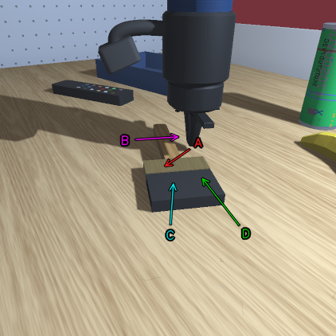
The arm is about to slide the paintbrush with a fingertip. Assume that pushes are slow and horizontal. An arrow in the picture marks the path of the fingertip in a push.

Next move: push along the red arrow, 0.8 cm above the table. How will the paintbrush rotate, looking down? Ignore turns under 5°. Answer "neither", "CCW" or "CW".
CCW
